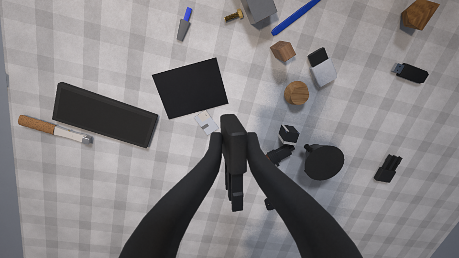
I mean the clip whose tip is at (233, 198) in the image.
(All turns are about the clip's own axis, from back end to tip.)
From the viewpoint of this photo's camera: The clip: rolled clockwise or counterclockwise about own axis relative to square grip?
counterclockwise

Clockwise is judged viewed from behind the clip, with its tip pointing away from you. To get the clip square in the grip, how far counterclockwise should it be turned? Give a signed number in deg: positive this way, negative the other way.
-11

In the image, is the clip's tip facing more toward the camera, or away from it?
away
